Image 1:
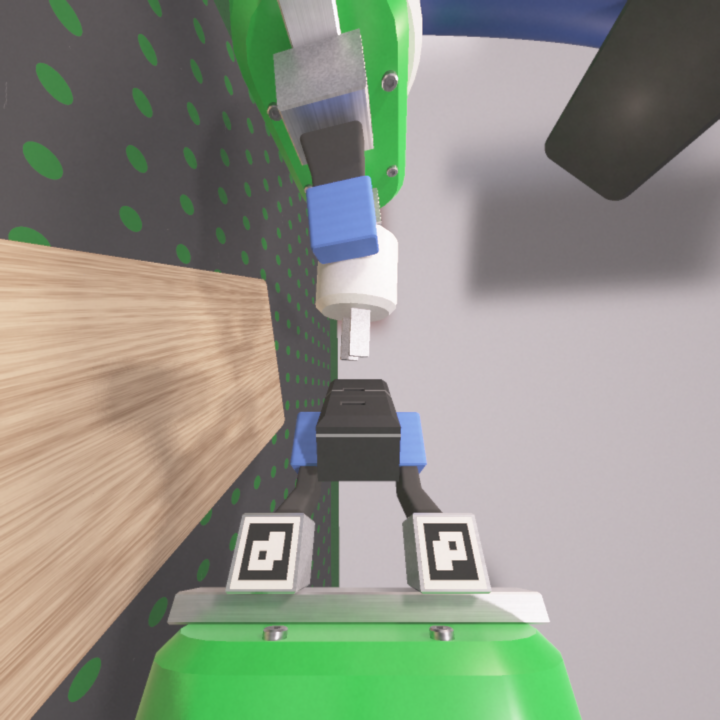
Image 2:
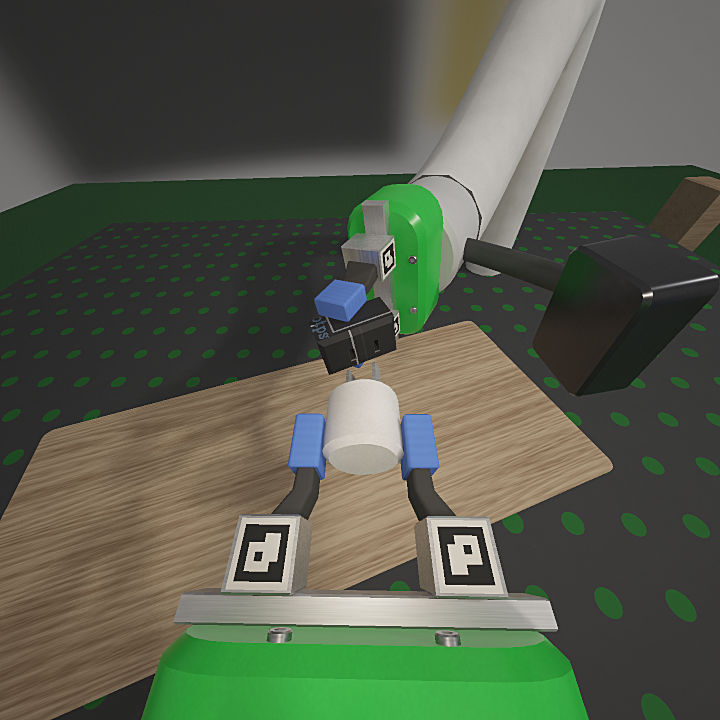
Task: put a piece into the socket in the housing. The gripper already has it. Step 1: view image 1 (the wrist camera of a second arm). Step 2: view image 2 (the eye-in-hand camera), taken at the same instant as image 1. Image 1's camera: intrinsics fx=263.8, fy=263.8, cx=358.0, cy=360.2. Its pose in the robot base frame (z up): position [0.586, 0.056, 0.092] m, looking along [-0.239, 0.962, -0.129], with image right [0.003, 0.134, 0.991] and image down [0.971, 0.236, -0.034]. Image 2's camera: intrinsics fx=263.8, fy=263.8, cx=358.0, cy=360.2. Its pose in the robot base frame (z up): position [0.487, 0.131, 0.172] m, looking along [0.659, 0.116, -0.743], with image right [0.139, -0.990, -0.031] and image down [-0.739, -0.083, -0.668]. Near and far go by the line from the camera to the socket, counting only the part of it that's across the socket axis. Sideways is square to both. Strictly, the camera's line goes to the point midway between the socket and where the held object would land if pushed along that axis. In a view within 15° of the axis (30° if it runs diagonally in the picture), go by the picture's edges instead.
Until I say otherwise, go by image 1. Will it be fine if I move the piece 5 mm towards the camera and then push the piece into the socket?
No. Tilt the piece's tail end 3 degrees left and 20 degrees towards the camera, pivoting on its leading end. Turn it 16 degrees clockwise, as seen from its tail end. Then make that move, and slide it straight in.
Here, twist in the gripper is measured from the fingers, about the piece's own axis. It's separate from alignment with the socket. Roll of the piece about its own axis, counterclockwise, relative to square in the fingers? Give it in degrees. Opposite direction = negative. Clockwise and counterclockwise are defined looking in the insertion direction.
25
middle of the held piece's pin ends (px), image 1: (353, 358)
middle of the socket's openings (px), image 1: (353, 395)
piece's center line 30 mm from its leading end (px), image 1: (356, 275)
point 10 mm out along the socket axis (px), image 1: (353, 367)
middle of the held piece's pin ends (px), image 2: (363, 369)
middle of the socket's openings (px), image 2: (364, 350)
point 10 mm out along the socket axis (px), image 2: (372, 363)
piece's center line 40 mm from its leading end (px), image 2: (363, 452)
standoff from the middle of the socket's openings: 12 mm
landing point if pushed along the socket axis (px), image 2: (355, 353)
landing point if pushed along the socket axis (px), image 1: (353, 390)
